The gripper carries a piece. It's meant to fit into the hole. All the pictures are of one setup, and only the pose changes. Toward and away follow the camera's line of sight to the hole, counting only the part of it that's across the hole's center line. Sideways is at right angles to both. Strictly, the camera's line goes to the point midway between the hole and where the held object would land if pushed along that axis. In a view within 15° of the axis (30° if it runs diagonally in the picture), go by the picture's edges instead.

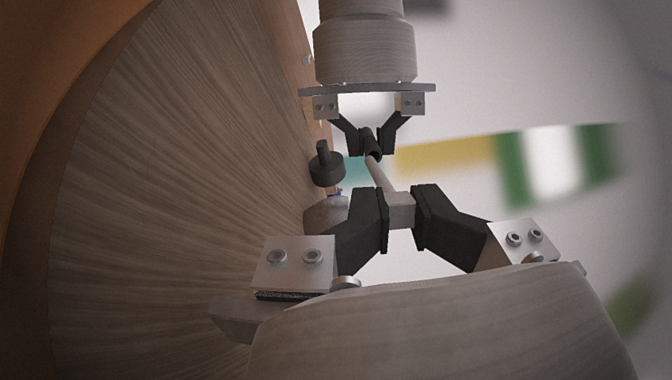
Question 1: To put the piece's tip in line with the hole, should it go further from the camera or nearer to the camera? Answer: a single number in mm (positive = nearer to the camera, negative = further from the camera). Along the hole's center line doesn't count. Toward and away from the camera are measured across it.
-2.7
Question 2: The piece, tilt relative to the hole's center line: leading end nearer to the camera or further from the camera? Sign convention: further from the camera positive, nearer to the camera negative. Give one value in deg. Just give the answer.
6
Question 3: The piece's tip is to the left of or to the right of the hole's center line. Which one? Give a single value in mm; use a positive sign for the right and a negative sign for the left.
-3.6
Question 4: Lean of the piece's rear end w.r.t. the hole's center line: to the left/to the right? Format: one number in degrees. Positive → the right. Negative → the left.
4
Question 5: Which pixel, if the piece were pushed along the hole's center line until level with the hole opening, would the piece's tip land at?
(367,154)

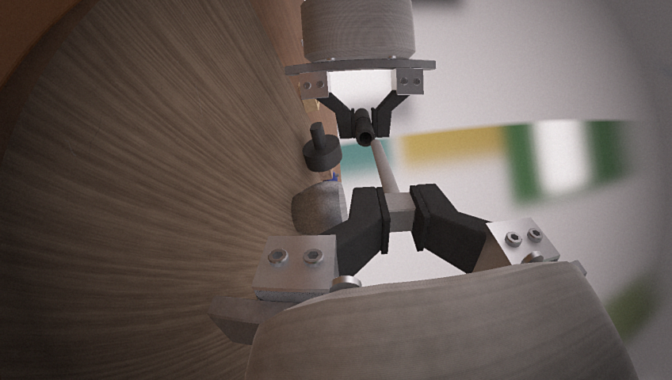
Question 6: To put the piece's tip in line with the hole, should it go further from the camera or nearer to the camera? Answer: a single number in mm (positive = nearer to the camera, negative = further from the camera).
4.3
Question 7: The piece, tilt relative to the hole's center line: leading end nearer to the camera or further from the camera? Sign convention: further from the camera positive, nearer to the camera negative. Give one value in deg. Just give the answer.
1
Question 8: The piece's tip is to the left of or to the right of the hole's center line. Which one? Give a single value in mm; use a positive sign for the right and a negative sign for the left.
5.1
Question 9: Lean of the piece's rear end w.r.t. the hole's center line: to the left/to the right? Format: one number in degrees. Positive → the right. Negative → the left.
2
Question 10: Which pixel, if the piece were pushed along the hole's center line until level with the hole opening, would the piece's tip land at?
(375,143)

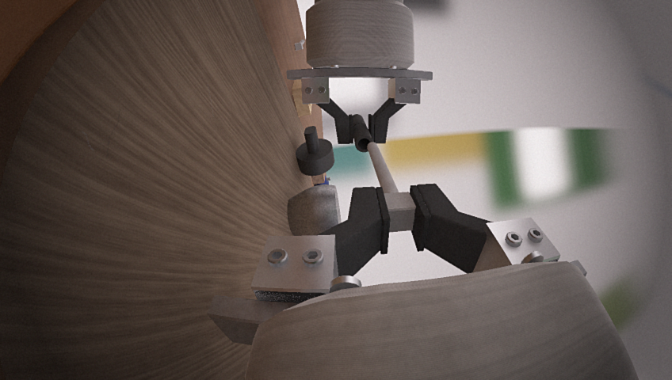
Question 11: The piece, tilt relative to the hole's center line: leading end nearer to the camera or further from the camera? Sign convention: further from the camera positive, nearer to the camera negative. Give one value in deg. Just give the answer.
2
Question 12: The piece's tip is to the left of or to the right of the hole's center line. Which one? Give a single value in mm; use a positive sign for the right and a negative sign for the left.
3.9
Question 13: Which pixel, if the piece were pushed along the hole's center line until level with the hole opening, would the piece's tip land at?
(371,143)

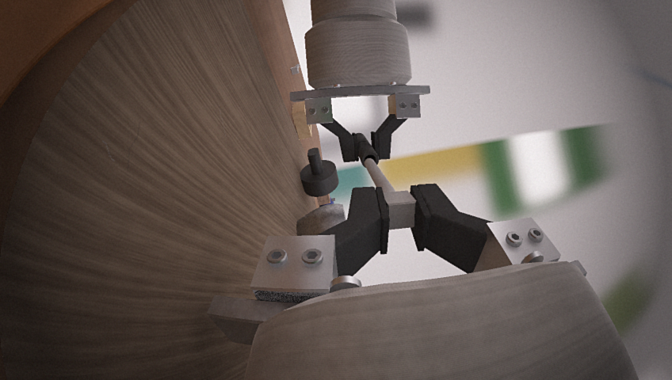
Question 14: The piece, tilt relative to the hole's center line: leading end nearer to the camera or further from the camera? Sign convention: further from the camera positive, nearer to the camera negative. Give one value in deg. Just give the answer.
5
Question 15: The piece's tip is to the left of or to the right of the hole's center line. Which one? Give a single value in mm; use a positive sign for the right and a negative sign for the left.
-1.4
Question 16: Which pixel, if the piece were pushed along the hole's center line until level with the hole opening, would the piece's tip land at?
(367,160)
